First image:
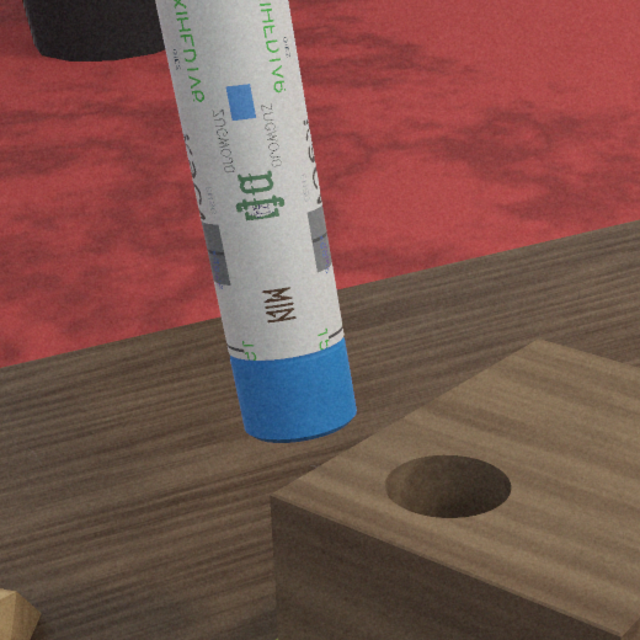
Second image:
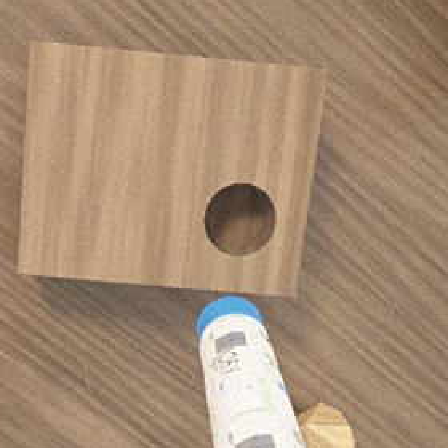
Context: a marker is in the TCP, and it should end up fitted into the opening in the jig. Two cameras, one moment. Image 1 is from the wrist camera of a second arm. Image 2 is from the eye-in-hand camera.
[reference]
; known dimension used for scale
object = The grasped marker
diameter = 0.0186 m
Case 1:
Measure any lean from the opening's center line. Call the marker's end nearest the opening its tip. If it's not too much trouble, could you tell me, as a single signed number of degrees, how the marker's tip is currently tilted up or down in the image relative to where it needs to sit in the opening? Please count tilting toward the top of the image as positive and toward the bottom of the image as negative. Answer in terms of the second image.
+11°
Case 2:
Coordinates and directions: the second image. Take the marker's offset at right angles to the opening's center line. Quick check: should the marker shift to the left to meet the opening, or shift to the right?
It should shift to the right.
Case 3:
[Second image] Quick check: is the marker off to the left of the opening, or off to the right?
It's off to the left.
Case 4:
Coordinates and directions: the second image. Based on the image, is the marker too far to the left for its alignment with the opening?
Yes
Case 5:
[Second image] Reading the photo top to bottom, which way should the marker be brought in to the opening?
Toward the top
